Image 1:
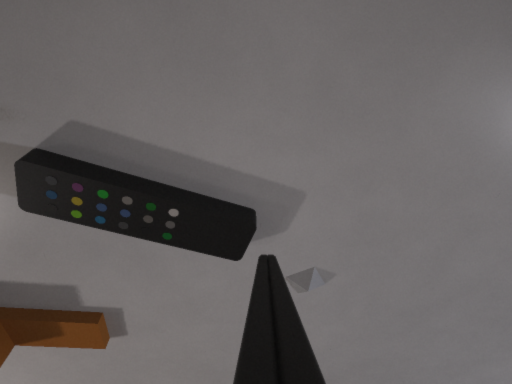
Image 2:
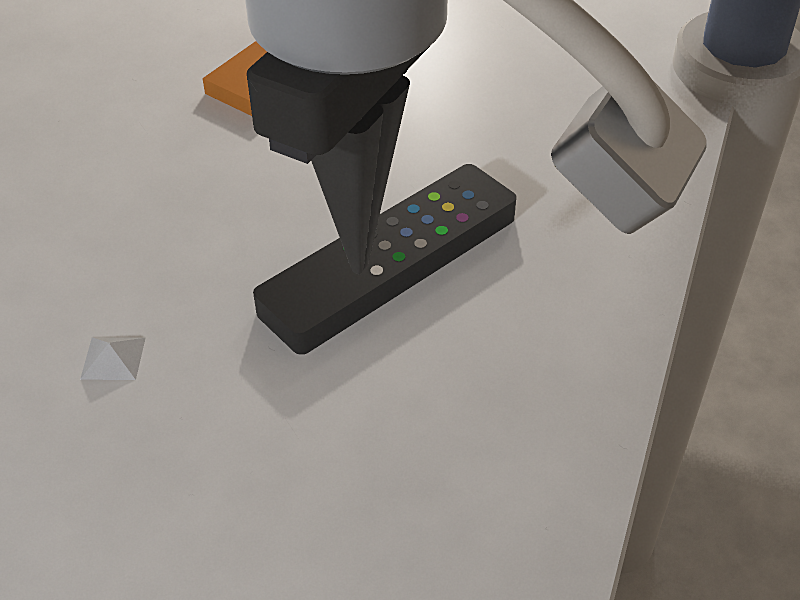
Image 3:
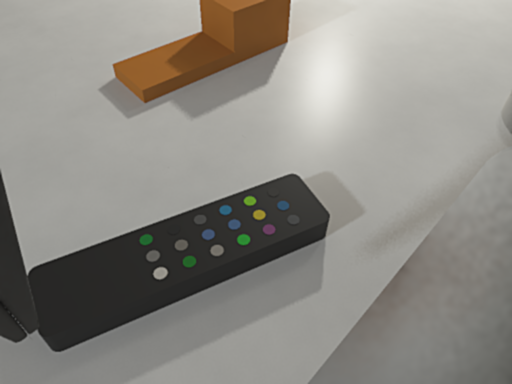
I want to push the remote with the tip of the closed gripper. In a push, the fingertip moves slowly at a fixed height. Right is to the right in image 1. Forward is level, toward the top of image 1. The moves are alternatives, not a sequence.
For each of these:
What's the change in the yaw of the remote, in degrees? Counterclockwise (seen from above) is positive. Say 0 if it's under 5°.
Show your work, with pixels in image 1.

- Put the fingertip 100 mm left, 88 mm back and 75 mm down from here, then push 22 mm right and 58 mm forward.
Center of mass: (146, 210)
Path: (140, 265) to (152, 211)
Looking along the push, its line passes 5 mm right of the center of mass.
Pushing on the right turns it counterclockwise.
Answer: 17

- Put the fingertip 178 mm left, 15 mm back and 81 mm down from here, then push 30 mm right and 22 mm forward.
Center of mass: (146, 210)
Path: (10, 191) to (40, 163)
Looking along the push, its line passes 69 mm left of the center of mass.
Pushing on the left turns it clockwise.
Answer: -12

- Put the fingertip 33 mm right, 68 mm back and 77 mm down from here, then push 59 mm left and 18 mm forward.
Center of mass: (146, 210)
Path: (300, 243) to (226, 228)
The line of the push goes through the center of mass.
That leaves almost no lever to turn it.
Answer: 0

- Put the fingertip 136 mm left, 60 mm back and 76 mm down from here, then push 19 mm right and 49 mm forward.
Center of mass: (146, 210)
Path: (87, 241) to (91, 188)
Looking along the push, its line passes 38 mm left of the center of mass.
Pushing on the left turns it clockwise.
Answer: -20

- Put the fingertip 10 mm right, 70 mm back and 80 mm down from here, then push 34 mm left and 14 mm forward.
Center of mass: (146, 210)
Path: (271, 243) to (230, 231)
The line of the push goes through the center of mass.
That leaves almost no lever to turn it.
Answer: 0
